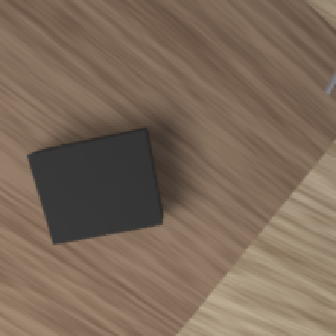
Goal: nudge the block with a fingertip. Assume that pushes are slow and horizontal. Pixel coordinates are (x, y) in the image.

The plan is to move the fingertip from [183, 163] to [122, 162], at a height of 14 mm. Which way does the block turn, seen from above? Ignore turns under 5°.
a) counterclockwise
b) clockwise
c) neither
a
